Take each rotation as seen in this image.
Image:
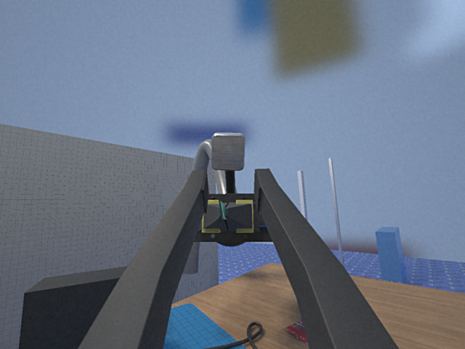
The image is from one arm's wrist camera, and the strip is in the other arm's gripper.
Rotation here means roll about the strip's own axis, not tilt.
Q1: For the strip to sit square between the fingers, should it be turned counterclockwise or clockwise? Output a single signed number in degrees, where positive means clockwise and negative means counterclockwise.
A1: 11
